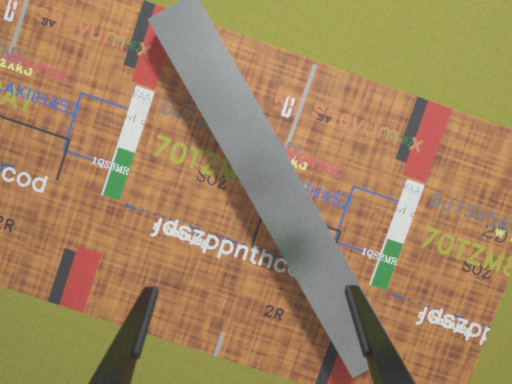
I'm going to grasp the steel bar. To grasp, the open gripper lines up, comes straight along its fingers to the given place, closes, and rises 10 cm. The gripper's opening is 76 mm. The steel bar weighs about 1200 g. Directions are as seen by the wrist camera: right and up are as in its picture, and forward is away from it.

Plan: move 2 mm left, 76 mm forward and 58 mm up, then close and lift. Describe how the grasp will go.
It slips out of the fingers as they lift.
